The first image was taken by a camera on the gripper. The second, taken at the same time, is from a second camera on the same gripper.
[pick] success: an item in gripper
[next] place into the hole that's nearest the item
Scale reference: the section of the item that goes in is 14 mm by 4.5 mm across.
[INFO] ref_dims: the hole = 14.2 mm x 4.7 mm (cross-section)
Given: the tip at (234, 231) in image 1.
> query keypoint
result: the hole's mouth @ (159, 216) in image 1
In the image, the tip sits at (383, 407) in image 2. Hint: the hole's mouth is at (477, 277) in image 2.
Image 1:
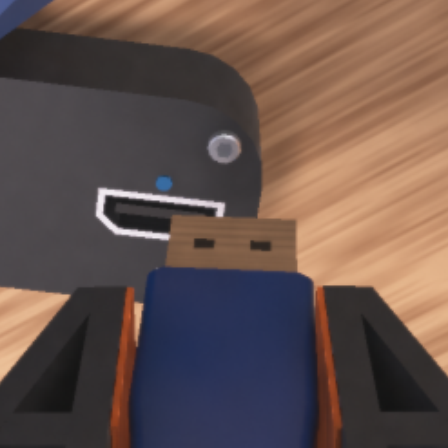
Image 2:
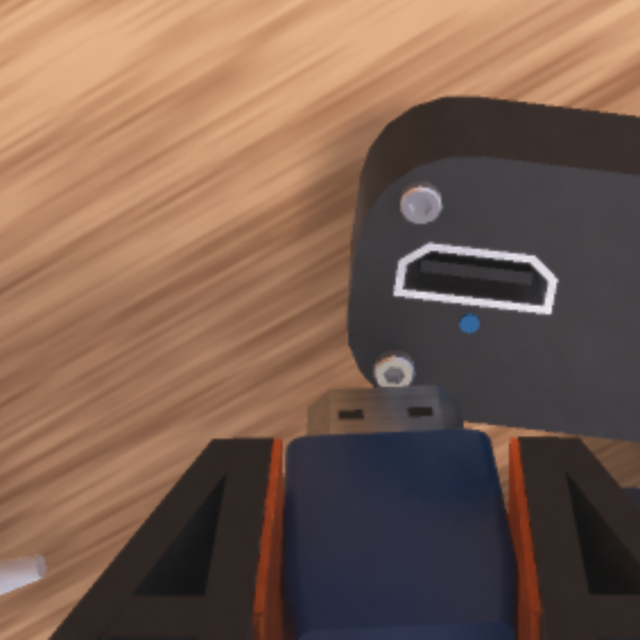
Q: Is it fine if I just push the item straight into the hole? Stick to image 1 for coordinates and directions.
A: No. Swing the item's back end 3° right and 6° towards the camera, pivoting on its tip. Twist it 8° clockwise, as seen from its back end. Move the item 9.0 mm left and 6.7 mm away from the camera. Then guide it straight in.
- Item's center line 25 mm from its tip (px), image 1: (222, 438)
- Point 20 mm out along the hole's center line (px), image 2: (493, 420)
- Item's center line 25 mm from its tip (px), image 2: (401, 614)
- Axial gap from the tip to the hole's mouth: 10.8 mm
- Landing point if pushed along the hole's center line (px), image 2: (383, 332)
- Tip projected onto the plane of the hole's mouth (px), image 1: (232, 173)
